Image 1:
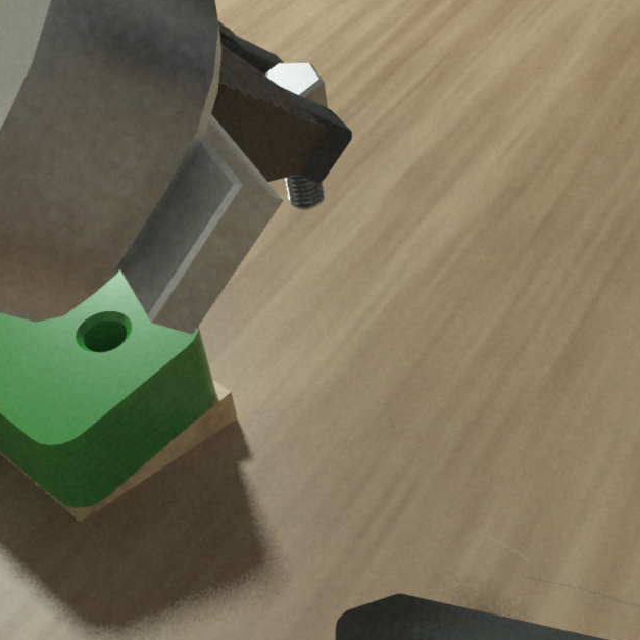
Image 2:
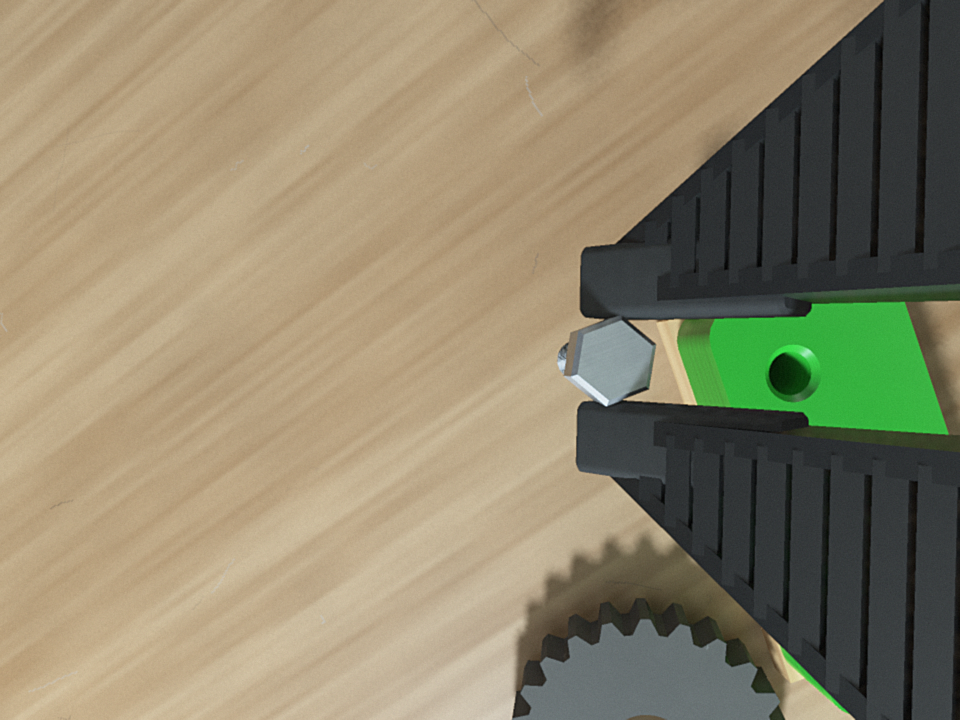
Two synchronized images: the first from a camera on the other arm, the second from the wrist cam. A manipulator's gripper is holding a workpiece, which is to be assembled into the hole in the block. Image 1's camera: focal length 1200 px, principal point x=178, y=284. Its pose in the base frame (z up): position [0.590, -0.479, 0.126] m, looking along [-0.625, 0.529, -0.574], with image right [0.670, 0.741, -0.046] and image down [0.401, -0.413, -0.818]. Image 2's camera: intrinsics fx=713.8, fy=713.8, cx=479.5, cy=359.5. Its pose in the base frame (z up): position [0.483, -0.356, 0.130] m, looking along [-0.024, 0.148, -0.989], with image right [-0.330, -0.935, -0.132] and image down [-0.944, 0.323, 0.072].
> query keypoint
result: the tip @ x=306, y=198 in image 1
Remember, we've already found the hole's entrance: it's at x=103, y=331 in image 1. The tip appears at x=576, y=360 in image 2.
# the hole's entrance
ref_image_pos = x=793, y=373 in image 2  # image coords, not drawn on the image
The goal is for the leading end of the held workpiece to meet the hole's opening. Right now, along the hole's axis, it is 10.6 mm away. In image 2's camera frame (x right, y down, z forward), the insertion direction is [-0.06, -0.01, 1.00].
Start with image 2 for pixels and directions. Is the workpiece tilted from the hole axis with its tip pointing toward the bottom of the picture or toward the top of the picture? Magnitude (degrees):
0°
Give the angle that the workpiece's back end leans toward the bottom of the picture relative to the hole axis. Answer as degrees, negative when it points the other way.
0
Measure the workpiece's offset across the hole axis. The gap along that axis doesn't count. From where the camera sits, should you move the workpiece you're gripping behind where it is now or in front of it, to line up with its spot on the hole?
Behind
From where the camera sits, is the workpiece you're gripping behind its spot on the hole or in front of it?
In front
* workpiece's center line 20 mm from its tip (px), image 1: x=291, y=99
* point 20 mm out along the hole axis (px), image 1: x=73, y=242
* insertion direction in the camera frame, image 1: [0.19, 0.72, 0.67]
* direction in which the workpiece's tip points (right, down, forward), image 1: [0.19, 0.72, 0.67]
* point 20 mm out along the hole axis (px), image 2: x=864, y=377
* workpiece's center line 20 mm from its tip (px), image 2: x=607, y=360
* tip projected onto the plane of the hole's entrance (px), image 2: x=563, y=359
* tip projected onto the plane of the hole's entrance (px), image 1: x=314, y=246
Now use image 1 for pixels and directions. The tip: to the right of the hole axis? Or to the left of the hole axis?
right
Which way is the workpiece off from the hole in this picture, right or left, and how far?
Right, 37.8 mm
